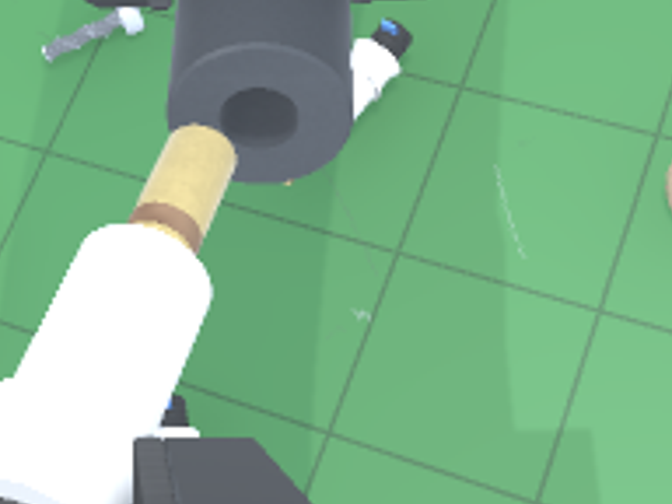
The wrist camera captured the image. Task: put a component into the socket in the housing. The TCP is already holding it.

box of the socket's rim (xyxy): [219, 87, 299, 148]
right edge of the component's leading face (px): (237, 159)
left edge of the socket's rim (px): (219, 116)
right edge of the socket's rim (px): (299, 120)
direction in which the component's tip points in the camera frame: [0.36, -0.62, 0.70]

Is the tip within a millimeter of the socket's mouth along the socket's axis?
no
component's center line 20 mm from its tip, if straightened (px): (190, 313)
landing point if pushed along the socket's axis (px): (205, 112)

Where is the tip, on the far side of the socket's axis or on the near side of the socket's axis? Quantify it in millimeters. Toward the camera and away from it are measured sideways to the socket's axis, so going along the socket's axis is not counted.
0.4 mm to the near side

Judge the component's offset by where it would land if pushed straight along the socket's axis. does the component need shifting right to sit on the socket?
yes

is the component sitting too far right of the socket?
no

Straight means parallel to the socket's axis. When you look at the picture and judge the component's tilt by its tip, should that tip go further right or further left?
The tip should go further left.

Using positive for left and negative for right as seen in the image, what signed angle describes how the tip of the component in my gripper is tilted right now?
-14°
